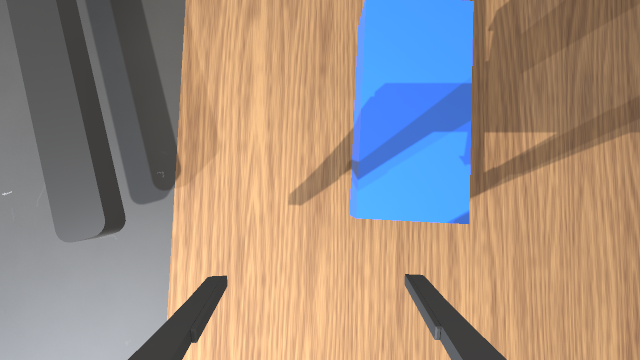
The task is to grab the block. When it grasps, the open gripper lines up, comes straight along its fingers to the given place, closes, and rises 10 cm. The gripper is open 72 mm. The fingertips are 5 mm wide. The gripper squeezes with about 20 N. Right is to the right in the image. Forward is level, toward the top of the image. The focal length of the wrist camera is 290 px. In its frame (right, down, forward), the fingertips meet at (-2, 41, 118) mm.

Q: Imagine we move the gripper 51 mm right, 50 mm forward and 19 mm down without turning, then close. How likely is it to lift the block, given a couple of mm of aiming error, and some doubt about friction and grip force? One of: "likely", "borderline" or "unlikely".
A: borderline

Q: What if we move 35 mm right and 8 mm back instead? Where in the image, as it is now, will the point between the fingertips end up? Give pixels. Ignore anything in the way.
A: (402, 300)

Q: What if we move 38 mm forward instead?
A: (316, 186)

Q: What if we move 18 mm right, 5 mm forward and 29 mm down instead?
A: (351, 253)

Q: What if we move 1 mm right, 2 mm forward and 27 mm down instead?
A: (318, 260)

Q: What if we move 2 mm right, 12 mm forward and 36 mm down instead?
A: (319, 237)

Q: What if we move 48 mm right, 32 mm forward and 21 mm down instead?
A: (413, 201)

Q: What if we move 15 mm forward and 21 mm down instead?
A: (315, 235)

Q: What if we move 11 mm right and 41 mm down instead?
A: (335, 258)
